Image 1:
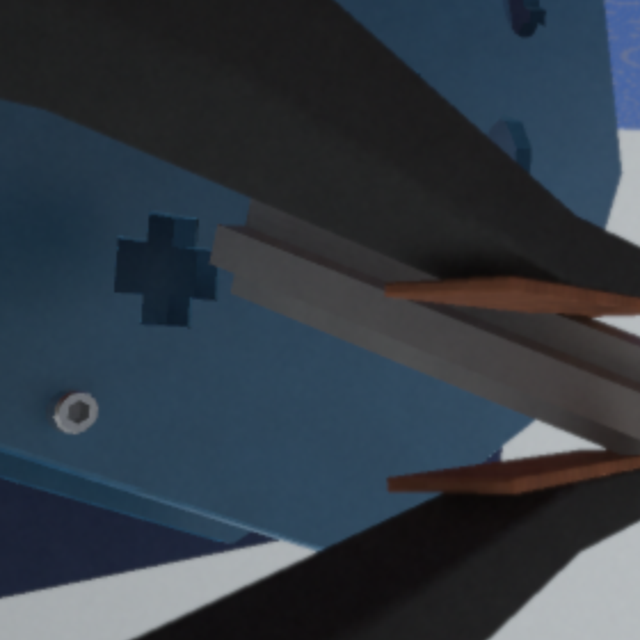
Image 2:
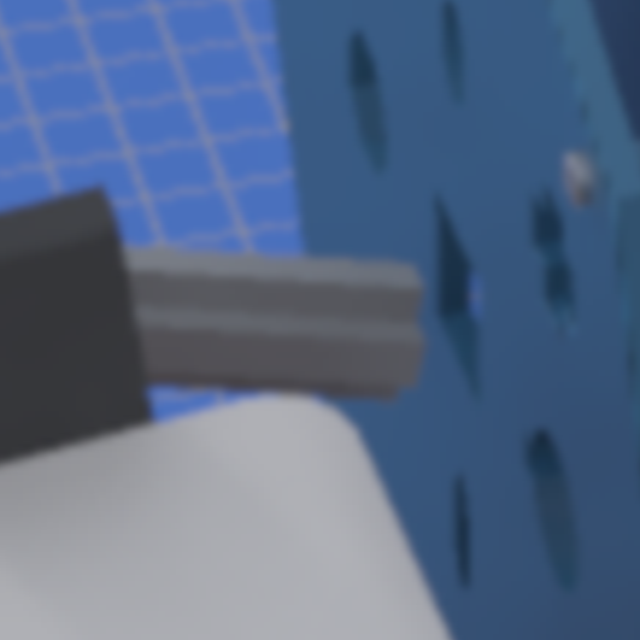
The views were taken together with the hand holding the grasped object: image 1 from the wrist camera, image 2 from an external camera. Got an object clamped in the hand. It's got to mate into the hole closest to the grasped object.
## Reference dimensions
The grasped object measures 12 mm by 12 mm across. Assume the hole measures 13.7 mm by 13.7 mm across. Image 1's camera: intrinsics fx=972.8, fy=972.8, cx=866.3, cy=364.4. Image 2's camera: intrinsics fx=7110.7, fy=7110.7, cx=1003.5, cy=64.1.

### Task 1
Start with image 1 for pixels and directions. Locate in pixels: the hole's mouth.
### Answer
(170, 270)
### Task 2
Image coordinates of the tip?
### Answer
(257, 245)
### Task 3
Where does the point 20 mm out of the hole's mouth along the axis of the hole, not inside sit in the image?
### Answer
(305, 280)
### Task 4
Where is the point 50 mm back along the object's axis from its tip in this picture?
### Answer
(622, 391)
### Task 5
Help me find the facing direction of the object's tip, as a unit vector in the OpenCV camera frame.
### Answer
[-0.92, -0.34, 0.19]
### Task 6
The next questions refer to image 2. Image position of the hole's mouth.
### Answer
(552, 260)
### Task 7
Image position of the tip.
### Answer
(404, 332)
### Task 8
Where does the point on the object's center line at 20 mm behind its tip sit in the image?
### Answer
(196, 319)
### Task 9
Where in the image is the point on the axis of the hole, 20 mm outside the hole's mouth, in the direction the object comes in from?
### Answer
(342, 297)
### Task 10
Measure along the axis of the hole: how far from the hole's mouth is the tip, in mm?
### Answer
14.8 mm
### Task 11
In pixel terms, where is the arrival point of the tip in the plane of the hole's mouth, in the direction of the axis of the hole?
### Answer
(559, 304)
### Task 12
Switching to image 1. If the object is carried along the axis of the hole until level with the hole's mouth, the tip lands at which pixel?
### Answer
(156, 238)
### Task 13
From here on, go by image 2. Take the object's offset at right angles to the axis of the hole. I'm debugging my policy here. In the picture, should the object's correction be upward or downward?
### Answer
Upward
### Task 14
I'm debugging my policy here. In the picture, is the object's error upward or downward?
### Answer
Downward
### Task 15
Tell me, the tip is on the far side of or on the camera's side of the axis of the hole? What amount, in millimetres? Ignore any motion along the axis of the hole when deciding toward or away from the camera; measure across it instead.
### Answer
far side, 0.6 mm
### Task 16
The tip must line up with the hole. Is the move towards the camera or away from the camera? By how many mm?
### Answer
towards, 0.6 mm
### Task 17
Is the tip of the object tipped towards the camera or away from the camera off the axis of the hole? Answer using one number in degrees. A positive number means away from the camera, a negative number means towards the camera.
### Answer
9
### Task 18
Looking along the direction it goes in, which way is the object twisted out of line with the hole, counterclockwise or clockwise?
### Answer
It's twisted 6° counterclockwise out of line.
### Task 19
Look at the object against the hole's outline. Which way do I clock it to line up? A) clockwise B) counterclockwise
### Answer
A
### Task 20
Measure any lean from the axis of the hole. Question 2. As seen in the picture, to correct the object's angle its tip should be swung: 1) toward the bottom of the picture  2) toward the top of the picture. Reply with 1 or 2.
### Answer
2
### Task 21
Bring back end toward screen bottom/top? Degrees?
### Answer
Toward screen bottom, 13°
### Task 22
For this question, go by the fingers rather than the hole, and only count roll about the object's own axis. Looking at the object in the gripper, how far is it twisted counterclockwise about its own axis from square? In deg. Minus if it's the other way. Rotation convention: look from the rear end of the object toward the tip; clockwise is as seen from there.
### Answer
6
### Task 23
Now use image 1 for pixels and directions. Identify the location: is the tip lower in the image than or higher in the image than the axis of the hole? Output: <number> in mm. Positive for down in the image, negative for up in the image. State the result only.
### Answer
-3.8
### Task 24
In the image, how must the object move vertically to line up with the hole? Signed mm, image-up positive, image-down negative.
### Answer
-3.8 mm
